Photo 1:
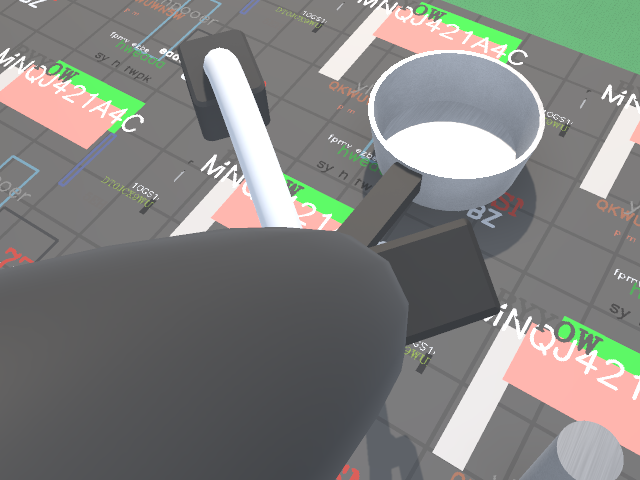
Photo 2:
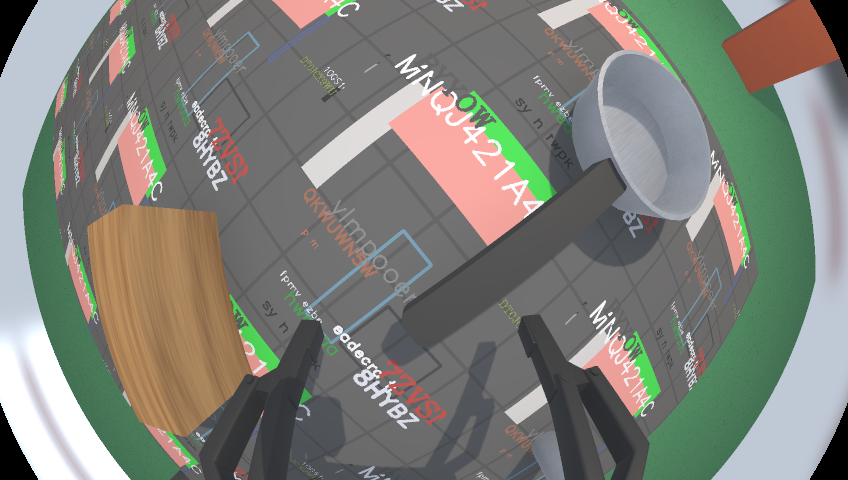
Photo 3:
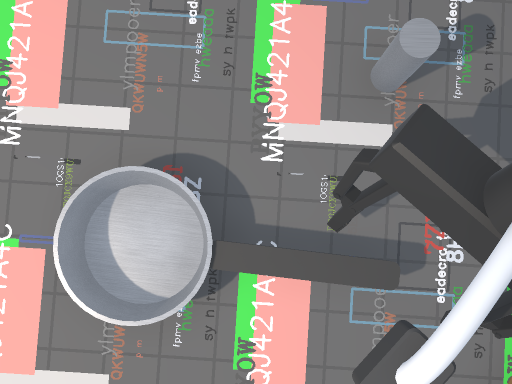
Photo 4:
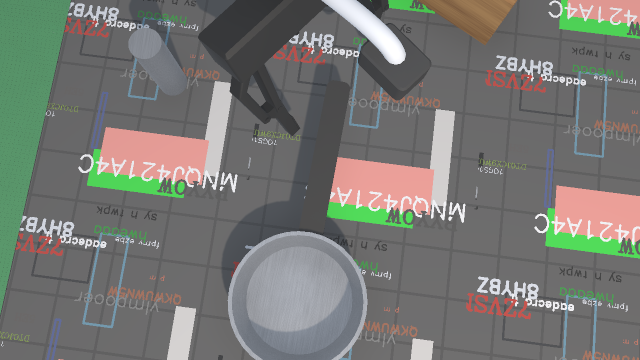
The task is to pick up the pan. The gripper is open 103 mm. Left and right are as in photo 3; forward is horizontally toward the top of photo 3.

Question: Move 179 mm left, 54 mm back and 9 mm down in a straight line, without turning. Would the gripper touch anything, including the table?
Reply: Yes.
